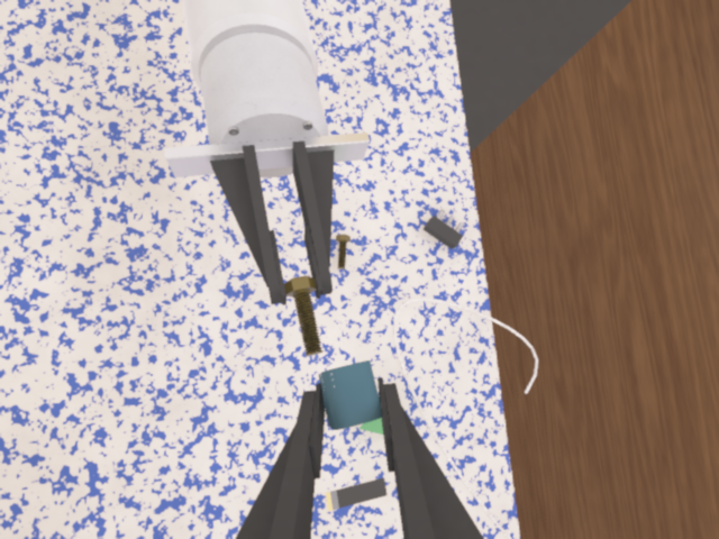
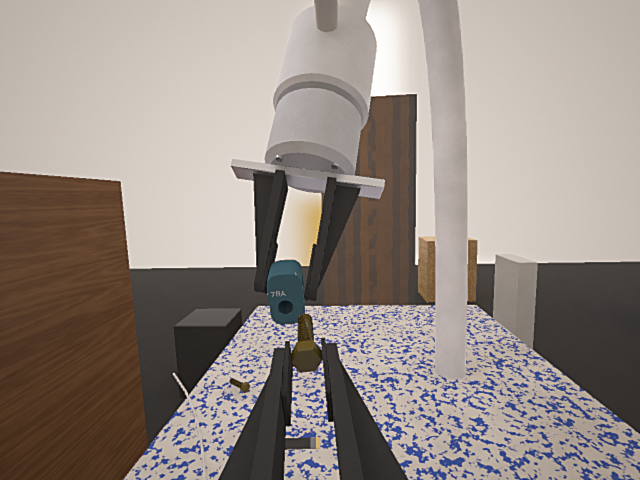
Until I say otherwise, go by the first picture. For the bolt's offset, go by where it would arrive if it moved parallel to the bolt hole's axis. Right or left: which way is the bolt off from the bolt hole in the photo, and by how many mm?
Left, 11 mm
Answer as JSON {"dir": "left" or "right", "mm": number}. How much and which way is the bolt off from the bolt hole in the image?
{"dir": "left", "mm": 11}
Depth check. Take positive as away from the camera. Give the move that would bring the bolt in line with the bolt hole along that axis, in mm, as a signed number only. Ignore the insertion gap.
-2
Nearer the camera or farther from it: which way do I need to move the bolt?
Nearer the camera.
